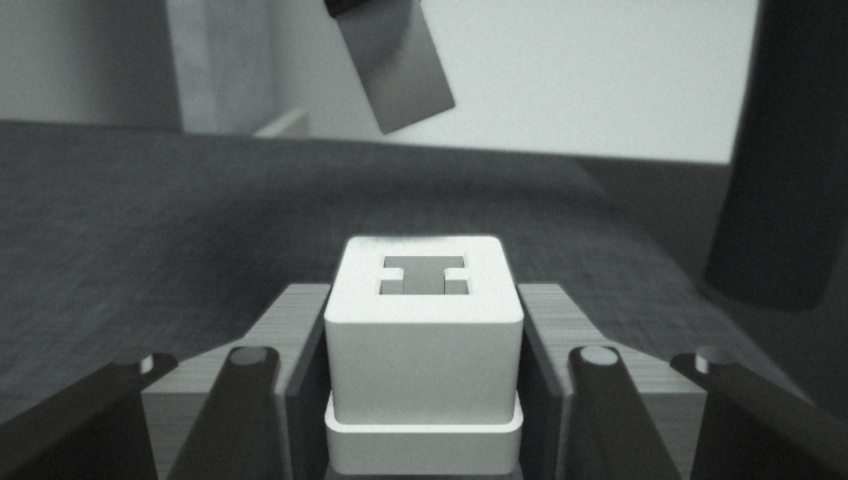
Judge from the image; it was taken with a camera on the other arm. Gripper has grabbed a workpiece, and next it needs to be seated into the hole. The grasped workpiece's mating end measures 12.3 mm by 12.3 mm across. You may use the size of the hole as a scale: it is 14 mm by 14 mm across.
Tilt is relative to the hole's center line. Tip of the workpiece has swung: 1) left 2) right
2
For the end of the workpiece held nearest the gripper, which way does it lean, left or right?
left
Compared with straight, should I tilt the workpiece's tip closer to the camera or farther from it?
Farther from the camera.
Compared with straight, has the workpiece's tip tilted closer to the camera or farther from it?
Closer to the camera.
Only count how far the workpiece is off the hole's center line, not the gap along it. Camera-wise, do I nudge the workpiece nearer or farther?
nearer
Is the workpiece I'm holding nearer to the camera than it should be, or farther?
It's farther than it should be.
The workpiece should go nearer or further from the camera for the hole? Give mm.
Nearer, 9.8 mm.
